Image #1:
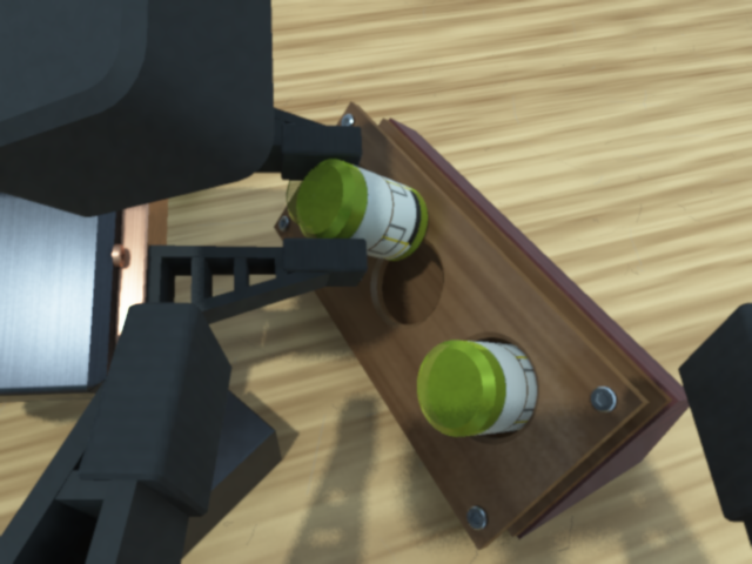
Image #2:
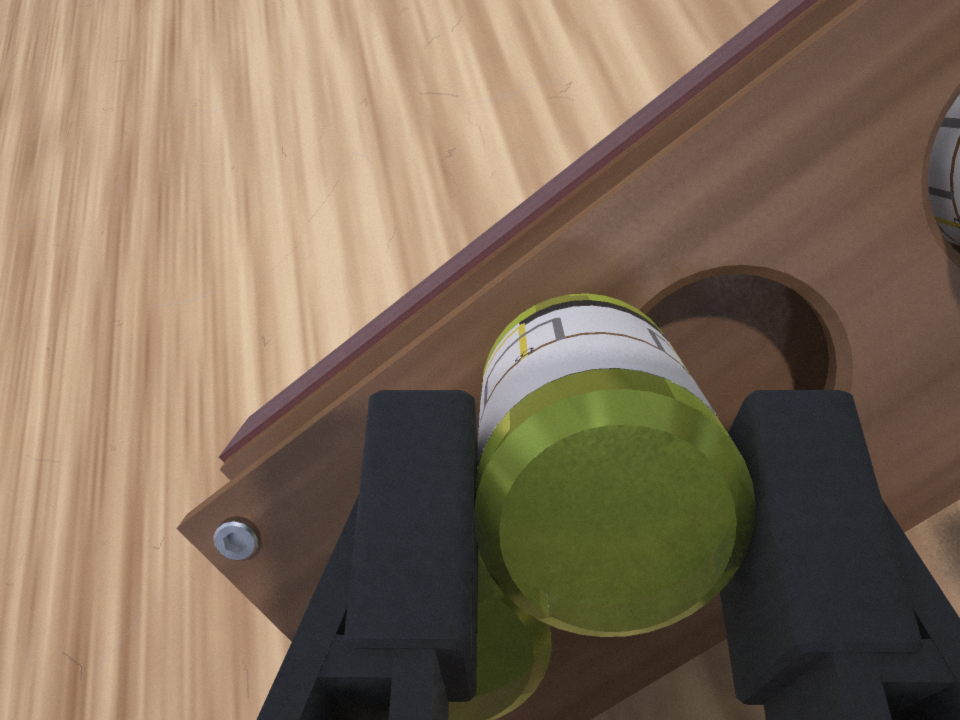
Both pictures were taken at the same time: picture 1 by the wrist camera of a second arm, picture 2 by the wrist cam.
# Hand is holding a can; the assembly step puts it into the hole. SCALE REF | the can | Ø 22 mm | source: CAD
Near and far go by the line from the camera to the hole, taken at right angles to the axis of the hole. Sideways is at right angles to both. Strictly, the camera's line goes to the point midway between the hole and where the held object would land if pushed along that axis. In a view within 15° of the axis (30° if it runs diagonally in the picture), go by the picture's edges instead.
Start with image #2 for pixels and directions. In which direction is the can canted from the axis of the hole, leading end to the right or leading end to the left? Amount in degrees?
0 degrees

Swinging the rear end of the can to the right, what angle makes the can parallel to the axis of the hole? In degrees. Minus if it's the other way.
0
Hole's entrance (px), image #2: [729, 384]

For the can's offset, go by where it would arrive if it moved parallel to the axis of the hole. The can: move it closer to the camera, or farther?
Farther

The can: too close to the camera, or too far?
Too close
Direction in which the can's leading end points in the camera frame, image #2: [0.02, -0.32, 0.95]
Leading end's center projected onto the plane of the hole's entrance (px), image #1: [402, 225]
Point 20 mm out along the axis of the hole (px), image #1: [357, 272]
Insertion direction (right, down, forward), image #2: [0.02, -0.32, 0.95]

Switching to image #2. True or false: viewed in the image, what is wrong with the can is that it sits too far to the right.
False

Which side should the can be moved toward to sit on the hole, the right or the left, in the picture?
right
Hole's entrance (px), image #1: [405, 281]
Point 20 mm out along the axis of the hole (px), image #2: [787, 461]
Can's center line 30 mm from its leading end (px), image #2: [612, 513]
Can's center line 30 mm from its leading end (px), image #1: [327, 201]
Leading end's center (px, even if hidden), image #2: [578, 382]
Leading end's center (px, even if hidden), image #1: [402, 225]
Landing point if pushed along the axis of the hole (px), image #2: [578, 382]

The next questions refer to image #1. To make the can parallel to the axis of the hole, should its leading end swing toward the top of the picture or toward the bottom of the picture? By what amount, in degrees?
0 degrees
